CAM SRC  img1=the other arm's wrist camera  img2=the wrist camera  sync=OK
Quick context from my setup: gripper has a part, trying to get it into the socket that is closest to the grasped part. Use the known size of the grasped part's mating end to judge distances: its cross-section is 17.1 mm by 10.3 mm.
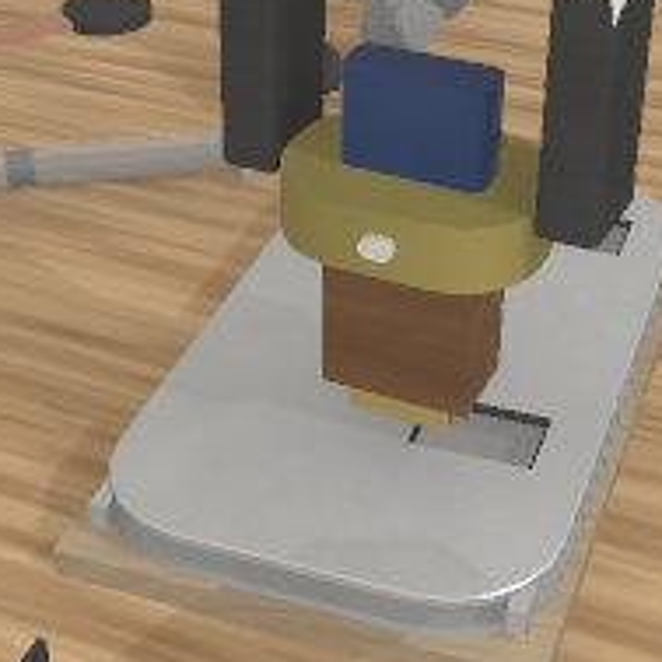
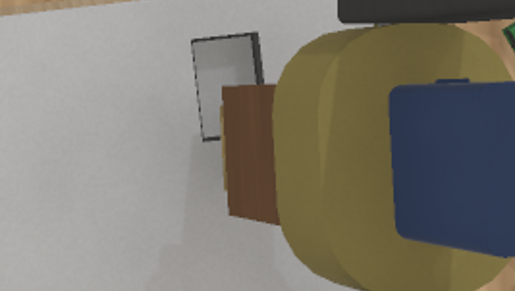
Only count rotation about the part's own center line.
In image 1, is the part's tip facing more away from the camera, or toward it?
Away

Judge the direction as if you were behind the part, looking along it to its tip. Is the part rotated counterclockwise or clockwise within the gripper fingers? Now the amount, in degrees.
Counterclockwise, 3°
